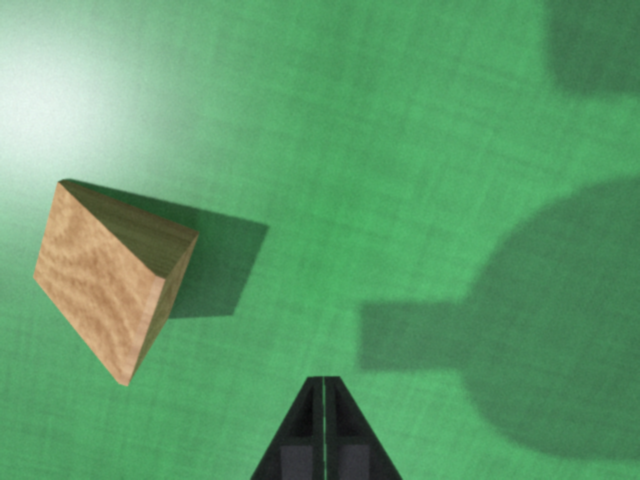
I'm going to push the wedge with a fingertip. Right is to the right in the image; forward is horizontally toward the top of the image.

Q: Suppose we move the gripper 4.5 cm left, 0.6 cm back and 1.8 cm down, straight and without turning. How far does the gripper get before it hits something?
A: All the way

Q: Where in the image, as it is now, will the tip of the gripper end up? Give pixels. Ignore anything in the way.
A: (158, 376)

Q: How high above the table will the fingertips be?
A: 0.7 cm
